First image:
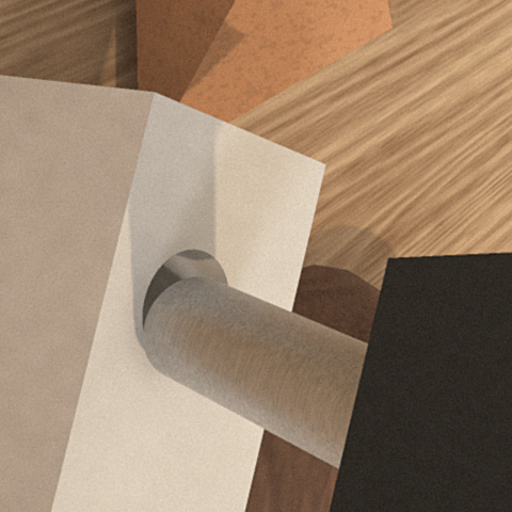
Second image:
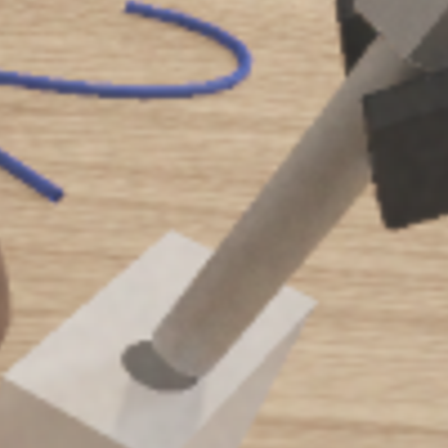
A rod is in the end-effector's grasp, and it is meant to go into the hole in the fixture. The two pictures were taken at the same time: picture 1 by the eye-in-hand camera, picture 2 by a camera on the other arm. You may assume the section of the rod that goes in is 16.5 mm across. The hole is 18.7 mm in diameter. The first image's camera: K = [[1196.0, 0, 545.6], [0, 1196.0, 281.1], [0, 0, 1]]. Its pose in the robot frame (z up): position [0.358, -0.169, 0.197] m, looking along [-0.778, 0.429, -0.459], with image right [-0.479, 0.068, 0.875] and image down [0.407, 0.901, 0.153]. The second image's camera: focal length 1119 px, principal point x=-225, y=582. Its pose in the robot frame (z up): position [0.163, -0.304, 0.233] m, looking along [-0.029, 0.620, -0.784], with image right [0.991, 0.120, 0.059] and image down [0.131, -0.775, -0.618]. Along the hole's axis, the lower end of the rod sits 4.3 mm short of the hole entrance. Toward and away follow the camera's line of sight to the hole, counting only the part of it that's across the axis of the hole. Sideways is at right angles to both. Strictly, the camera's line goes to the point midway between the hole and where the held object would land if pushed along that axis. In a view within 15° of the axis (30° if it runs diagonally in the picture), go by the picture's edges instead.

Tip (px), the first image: x=191, y=328
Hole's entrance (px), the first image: x=187, y=307
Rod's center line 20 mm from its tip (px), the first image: x=267, y=364
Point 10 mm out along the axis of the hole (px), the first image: x=235, y=318
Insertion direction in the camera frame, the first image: [-0.88, -0.15, 0.46]
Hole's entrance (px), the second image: x=160, y=365
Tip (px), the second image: x=182, y=350
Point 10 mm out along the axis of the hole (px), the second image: x=174, y=332
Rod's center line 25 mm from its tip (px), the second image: x=248, y=268
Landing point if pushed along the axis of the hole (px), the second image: x=176, y=365
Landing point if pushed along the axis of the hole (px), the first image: x=171, y=323

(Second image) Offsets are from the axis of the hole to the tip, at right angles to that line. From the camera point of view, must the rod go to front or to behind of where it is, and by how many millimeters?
To front, 2.2 mm

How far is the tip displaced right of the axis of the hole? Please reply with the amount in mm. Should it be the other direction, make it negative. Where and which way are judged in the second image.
3.3

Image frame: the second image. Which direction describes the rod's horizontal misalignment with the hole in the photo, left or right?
Right

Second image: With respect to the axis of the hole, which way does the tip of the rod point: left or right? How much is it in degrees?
13 deg left

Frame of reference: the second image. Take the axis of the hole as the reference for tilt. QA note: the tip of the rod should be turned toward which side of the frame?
Right

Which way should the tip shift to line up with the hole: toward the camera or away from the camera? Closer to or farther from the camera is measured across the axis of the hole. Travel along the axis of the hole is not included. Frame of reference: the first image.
Away

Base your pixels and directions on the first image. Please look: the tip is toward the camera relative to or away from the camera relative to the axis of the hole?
Toward

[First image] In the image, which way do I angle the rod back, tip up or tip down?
Tip down
